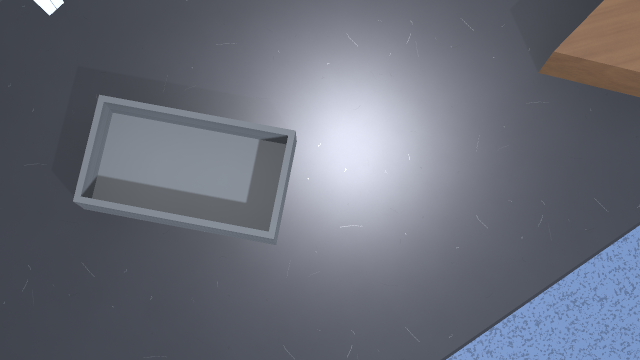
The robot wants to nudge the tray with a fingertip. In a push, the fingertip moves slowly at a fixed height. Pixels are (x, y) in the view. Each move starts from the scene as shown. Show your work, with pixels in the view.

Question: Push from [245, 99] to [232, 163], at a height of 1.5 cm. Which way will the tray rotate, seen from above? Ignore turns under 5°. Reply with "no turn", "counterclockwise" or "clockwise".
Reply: Center of mass: [189, 171]
Looking along the push, its line passes 2.7 cm left of the center of mass.
Pushing on the left turns it clockwise.
Answer: clockwise

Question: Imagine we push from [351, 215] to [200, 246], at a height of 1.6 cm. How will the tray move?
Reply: Center of mass: [189, 171]
Looking along the push, its line passes 5.0 cm left of the center of mass.
Pushing on the left turns it clockwise.
Answer: It slides, and turns clockwise by about 30° (seen from above).

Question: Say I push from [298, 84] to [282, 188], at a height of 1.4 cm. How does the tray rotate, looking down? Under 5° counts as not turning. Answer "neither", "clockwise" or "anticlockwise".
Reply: Center of mass: [189, 171]
Looking along the push, its line passes 6.2 cm left of the center of mass.
Pushing on the left turns it clockwise.
Answer: clockwise

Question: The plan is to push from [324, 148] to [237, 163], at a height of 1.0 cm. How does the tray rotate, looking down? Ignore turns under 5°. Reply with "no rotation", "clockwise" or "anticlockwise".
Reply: Center of mass: [189, 171]
The line of the push goes through the center of mass.
That leaves almost no lever to turn it.
Answer: no rotation

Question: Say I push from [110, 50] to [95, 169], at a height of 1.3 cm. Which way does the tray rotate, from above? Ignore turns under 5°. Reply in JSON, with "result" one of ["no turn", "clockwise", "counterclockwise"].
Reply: Center of mass: [189, 171]
Looking along the push, its line passes 6.0 cm right of the center of mass.
Pushing on the right turns it counterclockwise.
Answer: {"result": "counterclockwise"}

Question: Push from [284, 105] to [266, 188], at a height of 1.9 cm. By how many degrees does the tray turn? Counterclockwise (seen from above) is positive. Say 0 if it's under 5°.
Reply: Center of mass: [189, 171]
Looking along the push, its line passes 5.3 cm left of the center of mass.
Pushing on the left turns it clockwise.
Answer: -27
